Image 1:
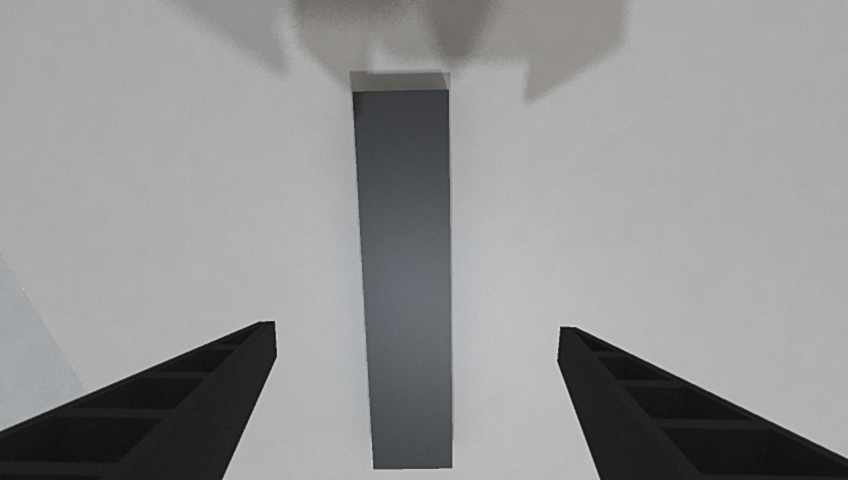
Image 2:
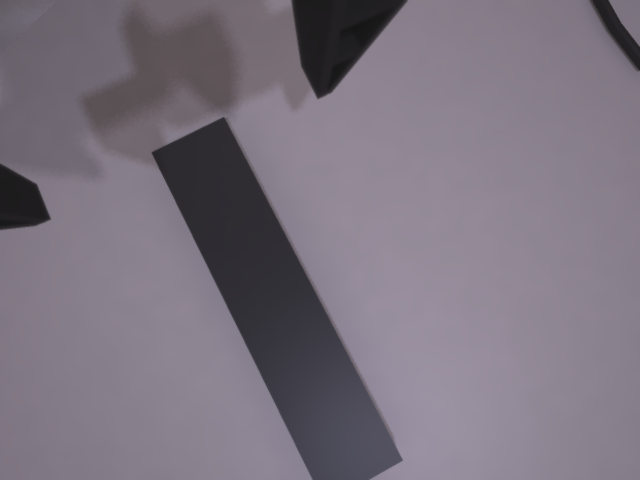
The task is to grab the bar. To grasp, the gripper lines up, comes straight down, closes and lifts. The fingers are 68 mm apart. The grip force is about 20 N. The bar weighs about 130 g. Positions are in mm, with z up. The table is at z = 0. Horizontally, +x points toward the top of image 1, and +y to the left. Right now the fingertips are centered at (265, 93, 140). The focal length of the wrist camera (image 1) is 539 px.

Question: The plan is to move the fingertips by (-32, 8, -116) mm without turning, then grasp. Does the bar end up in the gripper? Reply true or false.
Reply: false

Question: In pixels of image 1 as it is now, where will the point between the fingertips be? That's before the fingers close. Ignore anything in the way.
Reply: (405, 292)
